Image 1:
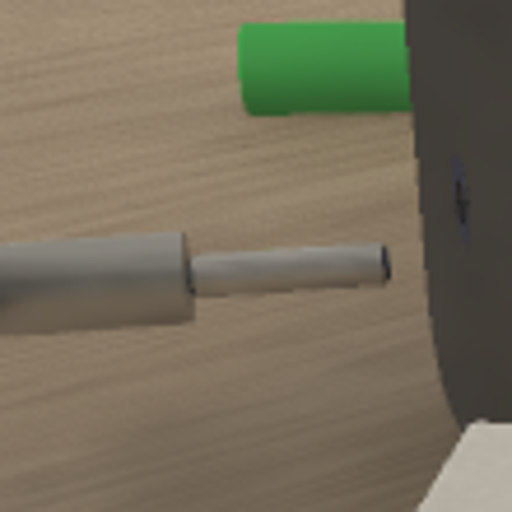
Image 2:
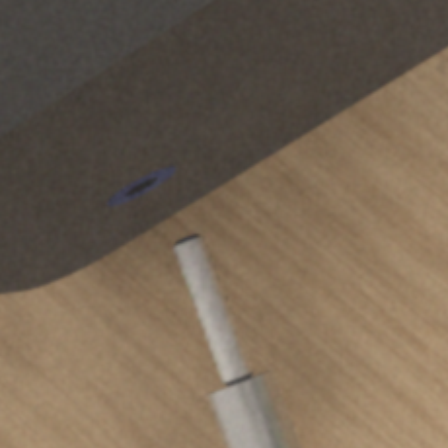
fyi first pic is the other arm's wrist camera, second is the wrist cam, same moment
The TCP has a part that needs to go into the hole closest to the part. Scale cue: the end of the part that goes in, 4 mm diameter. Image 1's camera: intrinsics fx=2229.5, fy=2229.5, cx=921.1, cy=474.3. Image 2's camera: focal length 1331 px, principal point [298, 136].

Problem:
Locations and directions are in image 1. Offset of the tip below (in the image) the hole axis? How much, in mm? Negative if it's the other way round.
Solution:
5
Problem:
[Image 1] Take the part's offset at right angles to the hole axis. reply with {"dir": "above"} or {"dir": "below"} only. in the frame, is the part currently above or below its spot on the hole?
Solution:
{"dir": "below"}
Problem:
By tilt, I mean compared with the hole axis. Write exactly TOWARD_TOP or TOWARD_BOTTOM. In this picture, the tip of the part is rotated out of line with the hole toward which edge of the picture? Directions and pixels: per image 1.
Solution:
TOWARD_BOTTOM
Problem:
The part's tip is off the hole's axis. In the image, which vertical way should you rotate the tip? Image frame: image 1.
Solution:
Up
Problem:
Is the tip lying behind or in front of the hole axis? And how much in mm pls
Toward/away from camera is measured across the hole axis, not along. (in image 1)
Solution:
behind, 1 mm
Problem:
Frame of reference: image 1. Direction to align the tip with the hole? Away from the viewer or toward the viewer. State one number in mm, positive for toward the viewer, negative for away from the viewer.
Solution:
1
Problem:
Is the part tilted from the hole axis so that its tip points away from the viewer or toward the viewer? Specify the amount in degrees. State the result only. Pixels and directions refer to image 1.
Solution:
toward, 9°
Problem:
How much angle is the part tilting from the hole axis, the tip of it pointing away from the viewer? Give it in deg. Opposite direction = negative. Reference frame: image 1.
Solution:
-9
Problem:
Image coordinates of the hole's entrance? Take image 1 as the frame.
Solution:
[461, 202]
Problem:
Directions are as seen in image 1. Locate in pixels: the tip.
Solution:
[389, 263]
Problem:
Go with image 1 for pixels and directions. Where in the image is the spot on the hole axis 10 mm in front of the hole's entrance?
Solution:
[352, 213]
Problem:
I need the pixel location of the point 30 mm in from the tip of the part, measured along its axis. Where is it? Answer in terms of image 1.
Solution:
[50, 287]
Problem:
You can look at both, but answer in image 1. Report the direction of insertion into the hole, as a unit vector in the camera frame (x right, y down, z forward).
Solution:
[0.93, -0.14, 0.33]
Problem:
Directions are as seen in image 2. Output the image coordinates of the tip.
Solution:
[186, 237]
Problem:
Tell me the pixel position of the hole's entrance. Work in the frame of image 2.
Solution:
[141, 186]
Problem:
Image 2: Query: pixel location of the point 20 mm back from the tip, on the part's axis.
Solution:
[245, 398]
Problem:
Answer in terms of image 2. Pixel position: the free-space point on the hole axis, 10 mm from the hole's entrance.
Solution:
[182, 261]
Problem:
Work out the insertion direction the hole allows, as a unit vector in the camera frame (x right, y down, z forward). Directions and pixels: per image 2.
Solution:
[-0.49, -0.86, 0.17]
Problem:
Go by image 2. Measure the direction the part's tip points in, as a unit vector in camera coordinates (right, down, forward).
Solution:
[-0.35, -0.93, 0.12]
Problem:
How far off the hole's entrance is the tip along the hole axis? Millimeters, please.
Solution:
7 mm
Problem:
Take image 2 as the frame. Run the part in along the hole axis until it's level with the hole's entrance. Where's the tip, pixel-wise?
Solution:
[158, 186]
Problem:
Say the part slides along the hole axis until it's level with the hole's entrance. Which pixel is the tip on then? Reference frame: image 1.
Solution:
[465, 255]
